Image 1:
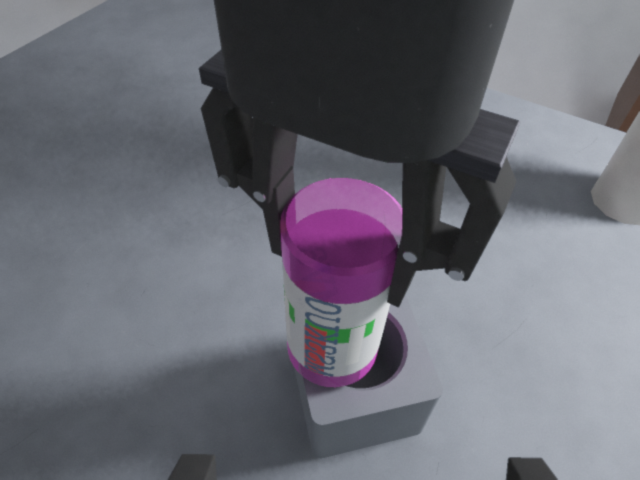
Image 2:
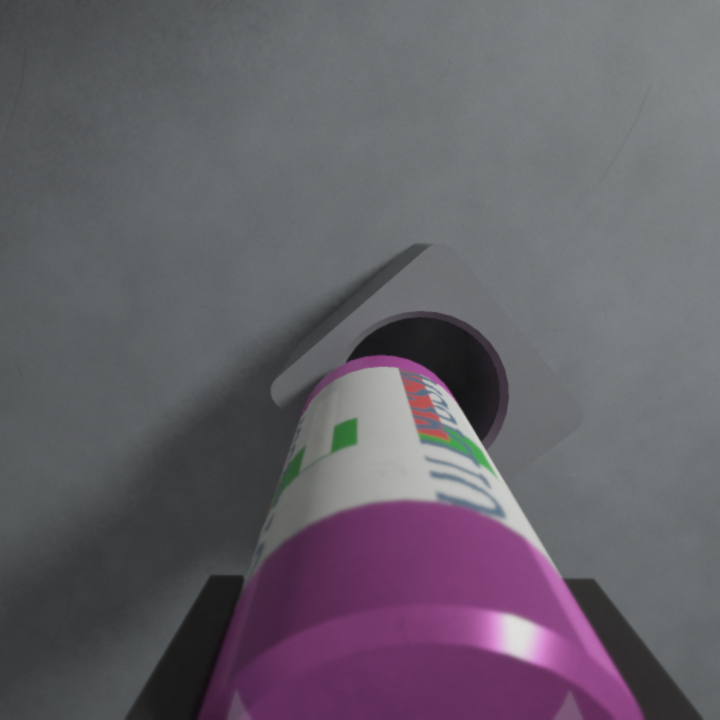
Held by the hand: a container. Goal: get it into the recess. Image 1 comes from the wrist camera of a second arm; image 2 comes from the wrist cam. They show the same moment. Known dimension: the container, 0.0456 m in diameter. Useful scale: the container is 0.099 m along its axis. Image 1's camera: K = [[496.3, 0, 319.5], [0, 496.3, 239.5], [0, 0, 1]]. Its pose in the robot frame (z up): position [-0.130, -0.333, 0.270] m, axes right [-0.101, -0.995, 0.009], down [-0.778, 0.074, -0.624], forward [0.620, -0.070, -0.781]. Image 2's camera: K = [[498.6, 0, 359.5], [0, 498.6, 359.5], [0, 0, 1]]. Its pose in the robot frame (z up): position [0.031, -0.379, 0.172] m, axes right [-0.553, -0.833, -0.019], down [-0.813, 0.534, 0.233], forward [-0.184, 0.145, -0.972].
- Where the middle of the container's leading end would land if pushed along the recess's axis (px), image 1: (331,347)
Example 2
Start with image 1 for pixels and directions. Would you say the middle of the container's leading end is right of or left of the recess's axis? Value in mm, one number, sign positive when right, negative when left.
-13
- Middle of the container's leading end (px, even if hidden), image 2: (380,431)
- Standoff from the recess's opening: 3 mm
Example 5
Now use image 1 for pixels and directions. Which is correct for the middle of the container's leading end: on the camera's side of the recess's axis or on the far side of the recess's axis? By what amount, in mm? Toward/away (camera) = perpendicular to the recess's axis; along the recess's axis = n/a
4 mm to the camera's side
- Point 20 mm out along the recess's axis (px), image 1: (361,324)
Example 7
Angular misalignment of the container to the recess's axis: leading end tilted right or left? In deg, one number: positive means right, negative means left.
-1
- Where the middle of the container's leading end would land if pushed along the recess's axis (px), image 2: (380,428)
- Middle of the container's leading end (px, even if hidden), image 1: (332,345)
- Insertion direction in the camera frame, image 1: [-0.01, 0.62, 0.78]
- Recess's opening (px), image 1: (358,343)
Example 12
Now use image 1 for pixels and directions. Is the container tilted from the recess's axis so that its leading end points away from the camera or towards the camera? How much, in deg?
0 degrees
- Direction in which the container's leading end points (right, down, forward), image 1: [-0.03, 0.62, 0.79]
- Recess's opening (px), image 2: (419,399)
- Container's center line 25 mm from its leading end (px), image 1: (334,321)
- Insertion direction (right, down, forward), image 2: [0.02, -0.23, 0.97]
